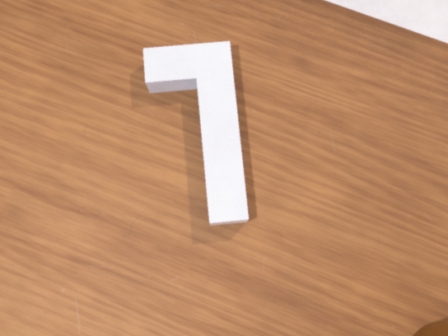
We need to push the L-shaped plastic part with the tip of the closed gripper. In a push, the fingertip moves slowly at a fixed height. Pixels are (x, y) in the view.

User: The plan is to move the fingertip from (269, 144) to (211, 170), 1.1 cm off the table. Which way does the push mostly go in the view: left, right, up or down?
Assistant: left

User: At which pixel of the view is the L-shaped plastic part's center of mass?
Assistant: (209, 118)

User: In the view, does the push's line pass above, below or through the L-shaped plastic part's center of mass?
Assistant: Below it

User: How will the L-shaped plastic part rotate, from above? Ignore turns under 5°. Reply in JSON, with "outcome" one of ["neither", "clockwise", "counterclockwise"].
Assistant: {"outcome": "clockwise"}
